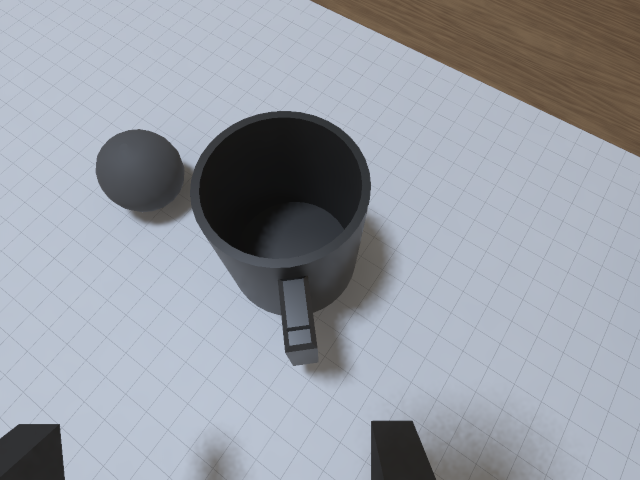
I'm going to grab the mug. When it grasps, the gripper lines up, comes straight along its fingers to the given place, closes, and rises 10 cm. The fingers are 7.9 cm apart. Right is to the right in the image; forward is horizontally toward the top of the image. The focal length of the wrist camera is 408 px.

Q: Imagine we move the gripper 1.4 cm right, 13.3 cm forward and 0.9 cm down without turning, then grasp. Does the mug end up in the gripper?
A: No
